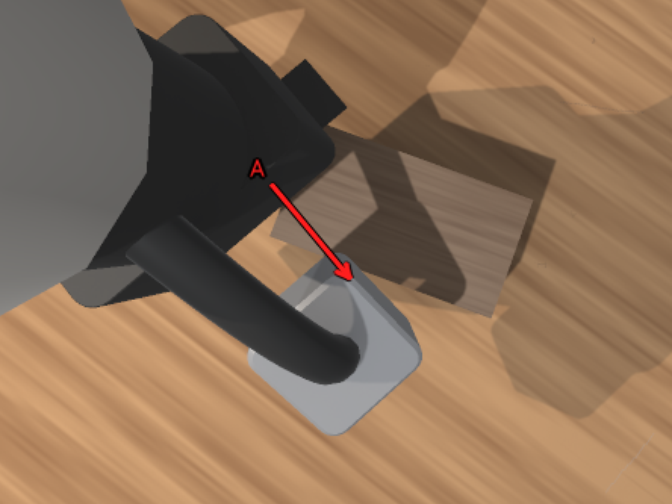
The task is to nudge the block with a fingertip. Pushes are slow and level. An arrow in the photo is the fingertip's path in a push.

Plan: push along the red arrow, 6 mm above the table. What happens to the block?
It slides, and turns counterclockwise by about 35° (seen from above).
